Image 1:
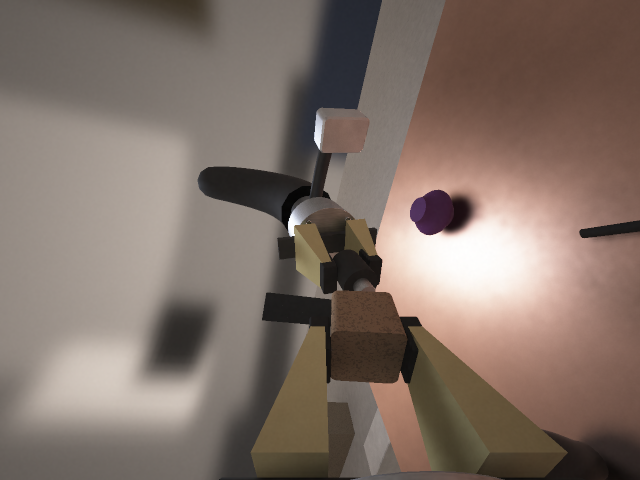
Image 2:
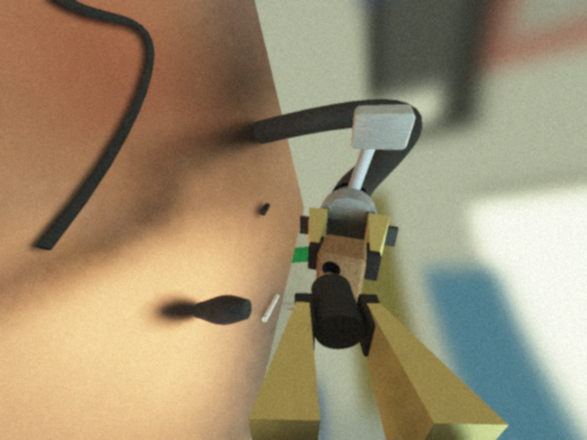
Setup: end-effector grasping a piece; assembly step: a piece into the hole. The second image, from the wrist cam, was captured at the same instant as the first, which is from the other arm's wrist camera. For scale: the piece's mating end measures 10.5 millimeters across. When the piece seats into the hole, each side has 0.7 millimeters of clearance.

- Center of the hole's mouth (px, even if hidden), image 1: [370, 304]
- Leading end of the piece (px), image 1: [367, 294]
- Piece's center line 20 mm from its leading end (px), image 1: [353, 274]
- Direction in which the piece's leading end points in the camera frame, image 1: [0.26, 0.39, -0.89]
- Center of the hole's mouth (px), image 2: [331, 269]
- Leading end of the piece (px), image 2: [328, 279]
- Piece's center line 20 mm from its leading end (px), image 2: [334, 306]
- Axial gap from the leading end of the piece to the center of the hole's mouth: 8.9 mm
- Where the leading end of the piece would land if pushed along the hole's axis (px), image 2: [331, 270]
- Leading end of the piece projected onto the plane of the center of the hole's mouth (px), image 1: [369, 305]
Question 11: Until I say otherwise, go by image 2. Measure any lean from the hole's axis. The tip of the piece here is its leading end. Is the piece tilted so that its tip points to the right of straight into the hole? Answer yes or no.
no
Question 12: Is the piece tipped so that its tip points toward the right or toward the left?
Its tip points toward the left.
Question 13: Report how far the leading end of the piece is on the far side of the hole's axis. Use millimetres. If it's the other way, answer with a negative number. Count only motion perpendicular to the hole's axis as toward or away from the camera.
0.4
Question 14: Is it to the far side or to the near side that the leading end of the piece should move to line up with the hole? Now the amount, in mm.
0.4 mm to the near side
